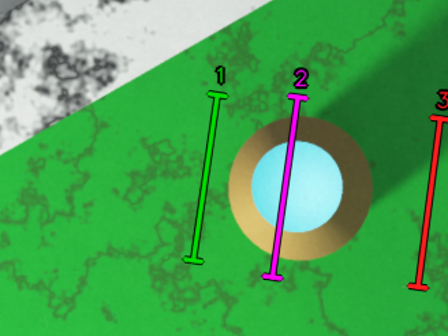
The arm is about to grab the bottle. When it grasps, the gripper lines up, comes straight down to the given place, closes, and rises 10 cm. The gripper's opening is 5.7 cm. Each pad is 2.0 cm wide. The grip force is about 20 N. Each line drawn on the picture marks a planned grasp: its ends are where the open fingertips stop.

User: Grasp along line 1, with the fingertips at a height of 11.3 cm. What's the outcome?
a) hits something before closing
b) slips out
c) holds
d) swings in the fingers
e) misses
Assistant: e
